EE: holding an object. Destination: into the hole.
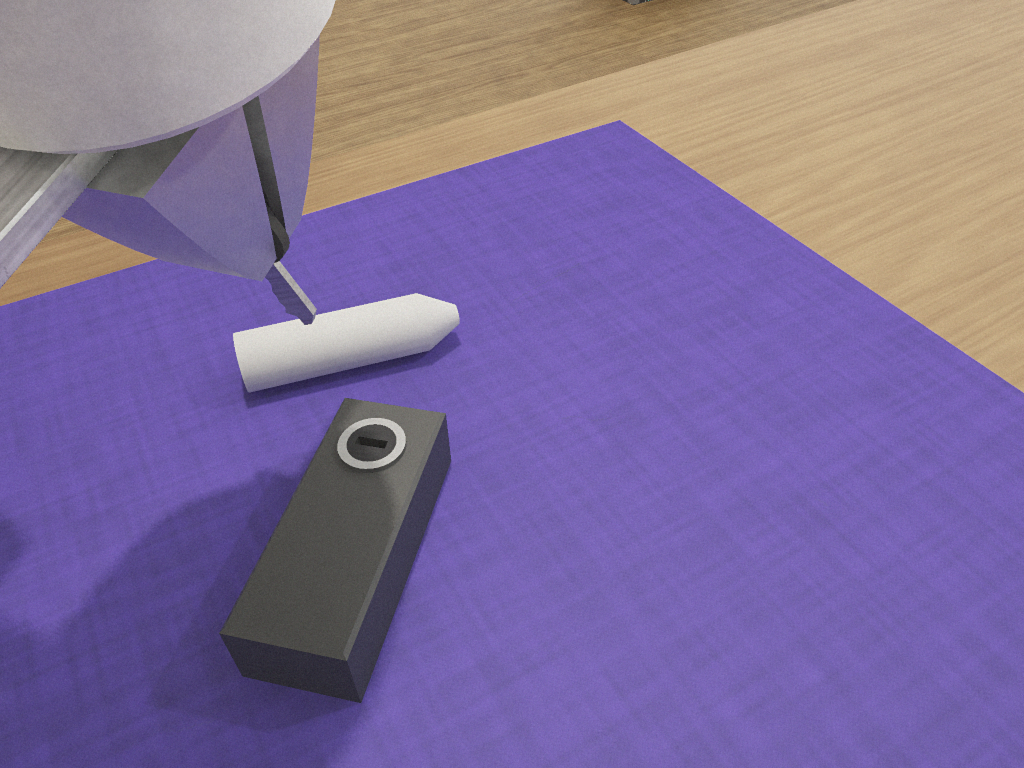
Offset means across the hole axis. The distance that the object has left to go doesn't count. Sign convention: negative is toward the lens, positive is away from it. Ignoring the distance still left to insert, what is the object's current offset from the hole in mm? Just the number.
11.2
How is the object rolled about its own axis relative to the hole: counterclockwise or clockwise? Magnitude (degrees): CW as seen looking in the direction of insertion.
5.4 degrees clockwise
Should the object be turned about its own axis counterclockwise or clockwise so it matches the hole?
counterclockwise
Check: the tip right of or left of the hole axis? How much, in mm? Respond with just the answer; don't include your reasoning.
8.6 mm left
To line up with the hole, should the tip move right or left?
right
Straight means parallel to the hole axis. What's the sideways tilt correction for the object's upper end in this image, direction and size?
Right, 21.2°
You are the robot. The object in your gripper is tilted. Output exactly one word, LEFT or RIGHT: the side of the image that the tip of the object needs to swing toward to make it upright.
LEFT
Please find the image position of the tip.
(309, 321)
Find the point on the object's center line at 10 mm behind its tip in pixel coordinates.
(287, 293)
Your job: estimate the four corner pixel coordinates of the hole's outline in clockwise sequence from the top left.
(358, 436), (388, 441), (384, 448), (355, 443)
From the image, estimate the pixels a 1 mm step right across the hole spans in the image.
3.6
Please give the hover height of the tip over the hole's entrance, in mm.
37.4
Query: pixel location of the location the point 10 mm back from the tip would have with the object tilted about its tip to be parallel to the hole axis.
(301, 290)
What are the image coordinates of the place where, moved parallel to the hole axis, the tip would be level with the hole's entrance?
(335, 422)
